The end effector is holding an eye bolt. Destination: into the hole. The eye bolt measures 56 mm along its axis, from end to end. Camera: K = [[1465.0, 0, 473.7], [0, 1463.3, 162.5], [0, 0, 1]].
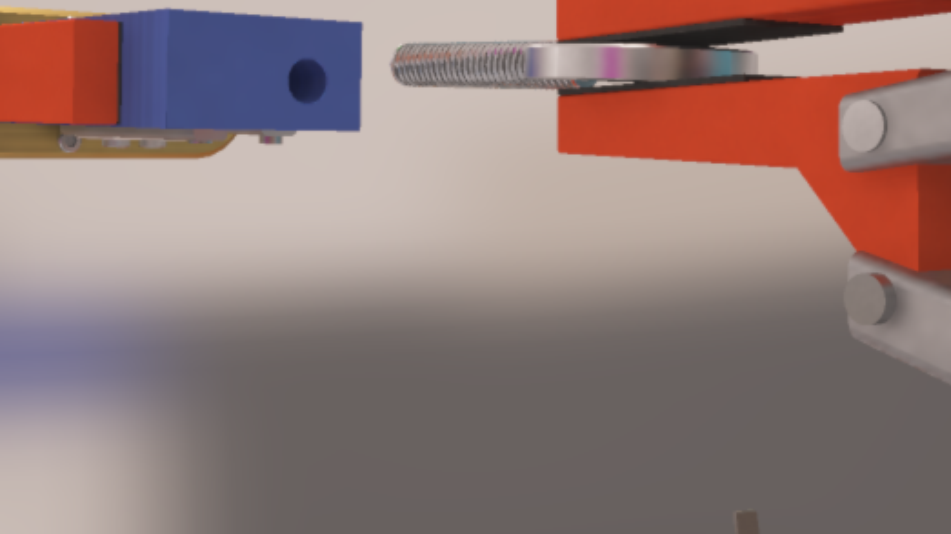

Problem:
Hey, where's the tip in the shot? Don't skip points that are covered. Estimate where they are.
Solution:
(406, 64)
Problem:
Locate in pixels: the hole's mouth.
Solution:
(308, 81)
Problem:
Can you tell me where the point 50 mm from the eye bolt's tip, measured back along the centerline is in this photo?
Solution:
(688, 65)
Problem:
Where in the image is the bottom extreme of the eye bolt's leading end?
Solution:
(406, 86)
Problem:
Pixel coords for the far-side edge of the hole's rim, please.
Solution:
(327, 80)
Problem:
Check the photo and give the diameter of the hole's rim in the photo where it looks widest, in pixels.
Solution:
45 px
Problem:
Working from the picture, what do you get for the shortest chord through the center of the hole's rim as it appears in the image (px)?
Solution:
38 px
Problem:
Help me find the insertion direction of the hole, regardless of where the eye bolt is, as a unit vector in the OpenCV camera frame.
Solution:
[-0.63, -0.04, 0.78]
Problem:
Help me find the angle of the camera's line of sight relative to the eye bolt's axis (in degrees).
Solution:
38°
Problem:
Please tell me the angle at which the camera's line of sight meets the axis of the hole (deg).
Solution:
32°
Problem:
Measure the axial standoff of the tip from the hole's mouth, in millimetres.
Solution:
20.4 mm
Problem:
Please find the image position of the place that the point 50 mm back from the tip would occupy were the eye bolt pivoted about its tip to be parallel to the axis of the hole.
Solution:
(679, 57)
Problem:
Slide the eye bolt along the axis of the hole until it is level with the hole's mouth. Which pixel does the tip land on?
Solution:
(323, 67)
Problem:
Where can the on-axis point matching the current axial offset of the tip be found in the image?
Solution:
(390, 79)
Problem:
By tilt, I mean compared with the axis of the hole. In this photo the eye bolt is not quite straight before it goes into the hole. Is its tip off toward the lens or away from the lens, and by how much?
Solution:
Toward the lens, 2°
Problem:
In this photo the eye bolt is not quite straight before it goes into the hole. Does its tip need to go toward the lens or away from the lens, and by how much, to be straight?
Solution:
Away from the lens, 2°
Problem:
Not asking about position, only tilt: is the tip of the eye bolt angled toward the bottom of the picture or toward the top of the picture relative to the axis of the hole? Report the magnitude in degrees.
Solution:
Up, 1°
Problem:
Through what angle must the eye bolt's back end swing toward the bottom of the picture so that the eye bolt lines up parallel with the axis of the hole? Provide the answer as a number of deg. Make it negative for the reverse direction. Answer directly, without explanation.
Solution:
-1
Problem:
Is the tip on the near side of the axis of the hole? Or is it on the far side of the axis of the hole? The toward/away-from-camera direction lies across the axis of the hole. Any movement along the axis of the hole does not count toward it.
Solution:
Far side
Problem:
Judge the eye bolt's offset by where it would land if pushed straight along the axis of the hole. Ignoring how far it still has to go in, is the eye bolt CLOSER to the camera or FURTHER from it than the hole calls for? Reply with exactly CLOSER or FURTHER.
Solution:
FURTHER
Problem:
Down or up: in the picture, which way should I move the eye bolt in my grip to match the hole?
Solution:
down
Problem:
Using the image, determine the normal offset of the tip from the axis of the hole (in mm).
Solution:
3.4 mm
